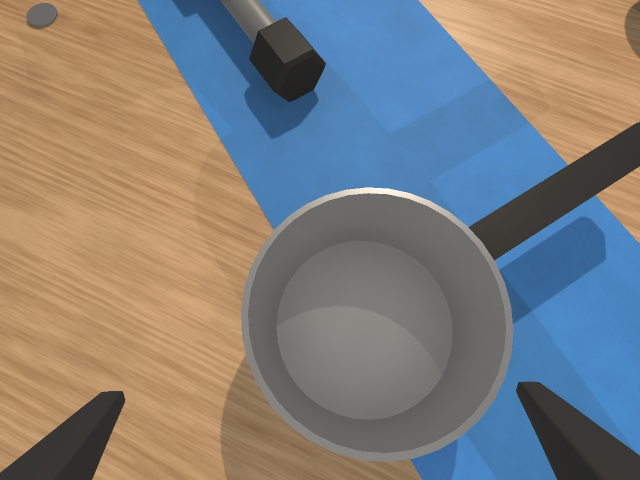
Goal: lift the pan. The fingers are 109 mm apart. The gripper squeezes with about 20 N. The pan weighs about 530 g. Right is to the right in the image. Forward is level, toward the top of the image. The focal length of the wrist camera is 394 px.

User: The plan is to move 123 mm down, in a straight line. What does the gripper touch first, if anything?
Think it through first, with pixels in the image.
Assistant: Path of the gripper's tip: (321, 391) to (320, 383)
Height above the table: 140 mm to 17 mm
After 88 mm, a finger hits the pan at (463, 421).
Answer: The pan
